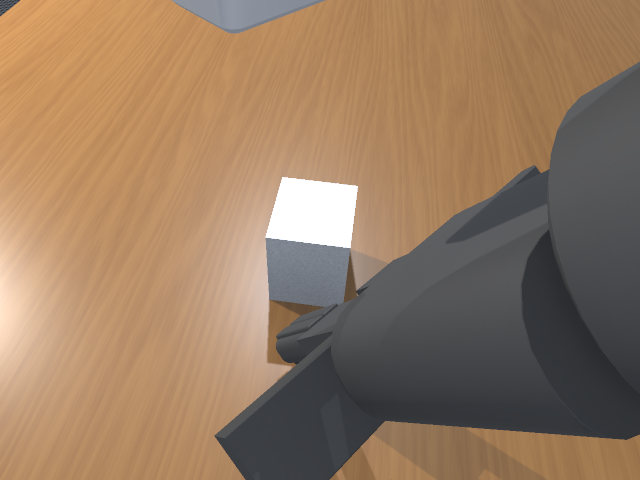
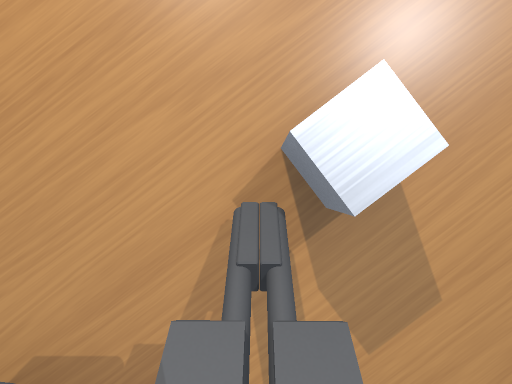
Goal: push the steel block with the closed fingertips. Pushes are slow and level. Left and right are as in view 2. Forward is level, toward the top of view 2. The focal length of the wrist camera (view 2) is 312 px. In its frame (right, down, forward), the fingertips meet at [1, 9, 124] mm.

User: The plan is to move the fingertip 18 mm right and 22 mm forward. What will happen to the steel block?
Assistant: It slides, and turns clockwise by about 5° (seen from above).

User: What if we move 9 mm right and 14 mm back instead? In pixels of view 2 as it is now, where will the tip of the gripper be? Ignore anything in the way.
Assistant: [283, 250]

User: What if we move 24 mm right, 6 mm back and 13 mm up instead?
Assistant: [327, 236]
